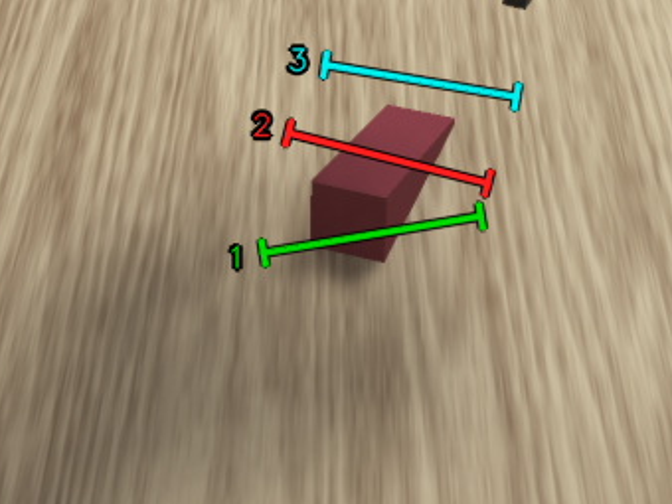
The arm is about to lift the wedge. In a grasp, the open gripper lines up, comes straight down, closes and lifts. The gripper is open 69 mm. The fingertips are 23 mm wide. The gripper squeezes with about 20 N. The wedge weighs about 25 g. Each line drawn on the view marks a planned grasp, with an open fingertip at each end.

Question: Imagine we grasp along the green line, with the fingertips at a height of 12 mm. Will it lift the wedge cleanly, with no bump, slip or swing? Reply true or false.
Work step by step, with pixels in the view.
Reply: Open fingertips: (263, 252) and (480, 216)
Way in: clear.
The fingers overlap it by 13 mm from their tips.
They meet a corner or a slope.
That's too steep for friction to hold.
Answer: false
